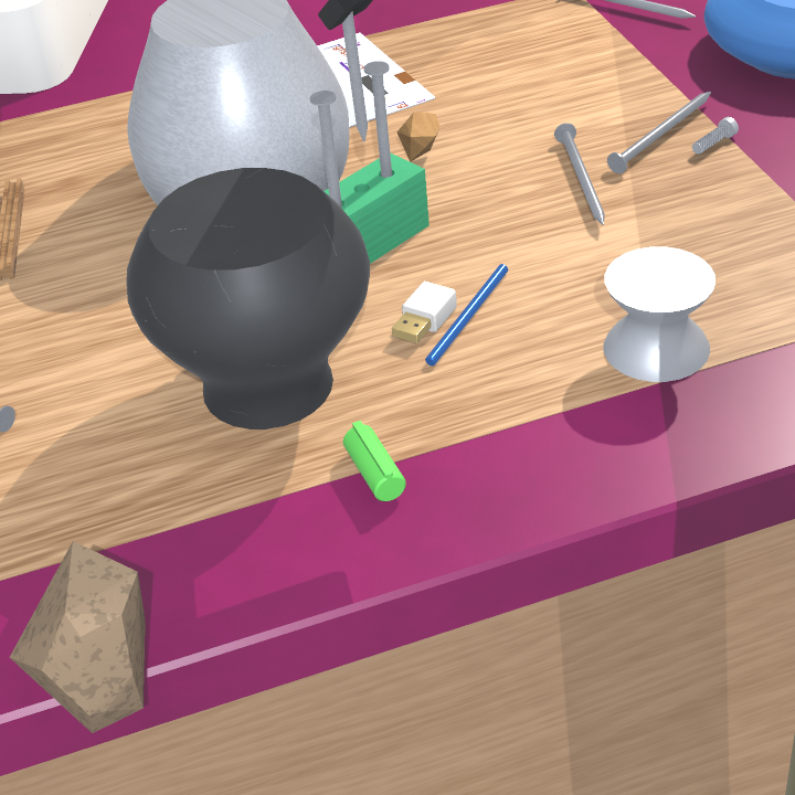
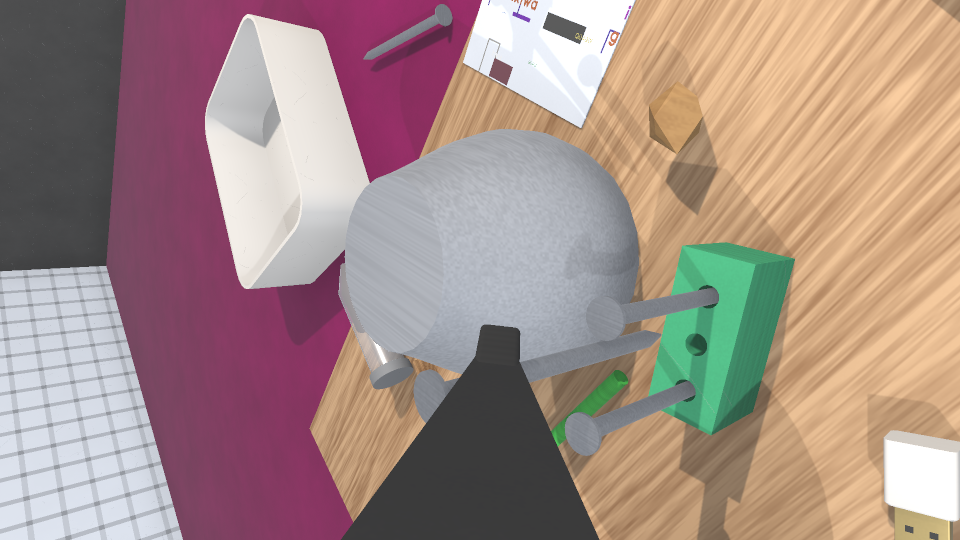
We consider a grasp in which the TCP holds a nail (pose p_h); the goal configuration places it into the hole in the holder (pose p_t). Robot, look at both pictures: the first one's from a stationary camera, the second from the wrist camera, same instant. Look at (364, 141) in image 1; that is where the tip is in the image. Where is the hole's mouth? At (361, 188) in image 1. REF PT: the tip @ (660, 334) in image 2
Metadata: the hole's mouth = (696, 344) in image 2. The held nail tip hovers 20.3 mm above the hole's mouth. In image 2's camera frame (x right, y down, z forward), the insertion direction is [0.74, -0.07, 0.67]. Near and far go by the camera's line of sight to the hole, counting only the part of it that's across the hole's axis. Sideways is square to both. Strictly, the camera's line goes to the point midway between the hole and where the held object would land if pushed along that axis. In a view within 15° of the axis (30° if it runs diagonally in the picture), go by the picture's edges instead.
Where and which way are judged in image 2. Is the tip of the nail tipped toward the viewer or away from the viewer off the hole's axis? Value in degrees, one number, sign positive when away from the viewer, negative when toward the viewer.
-1
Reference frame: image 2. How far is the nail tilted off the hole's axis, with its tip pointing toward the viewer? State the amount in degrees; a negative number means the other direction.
1
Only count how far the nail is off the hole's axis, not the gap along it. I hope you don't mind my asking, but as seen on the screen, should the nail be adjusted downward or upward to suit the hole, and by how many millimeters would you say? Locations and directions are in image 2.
Downward, 6 mm
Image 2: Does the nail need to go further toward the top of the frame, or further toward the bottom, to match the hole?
Further toward the bottom
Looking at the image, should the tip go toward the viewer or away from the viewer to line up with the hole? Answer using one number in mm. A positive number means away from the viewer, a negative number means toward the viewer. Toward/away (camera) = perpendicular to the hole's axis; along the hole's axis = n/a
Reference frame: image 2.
2
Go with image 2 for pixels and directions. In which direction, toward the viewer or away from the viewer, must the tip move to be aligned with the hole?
Away
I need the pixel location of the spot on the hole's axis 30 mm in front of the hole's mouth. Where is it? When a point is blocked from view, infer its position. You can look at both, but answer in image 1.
(355, 128)
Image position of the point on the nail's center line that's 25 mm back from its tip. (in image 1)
(357, 89)
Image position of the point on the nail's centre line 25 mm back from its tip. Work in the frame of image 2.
(606, 349)
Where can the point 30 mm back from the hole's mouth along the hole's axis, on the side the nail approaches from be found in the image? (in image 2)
(642, 362)
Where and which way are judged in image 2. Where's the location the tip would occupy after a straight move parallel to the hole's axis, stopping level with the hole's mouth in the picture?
(695, 325)
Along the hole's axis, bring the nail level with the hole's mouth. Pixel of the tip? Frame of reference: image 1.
(368, 181)
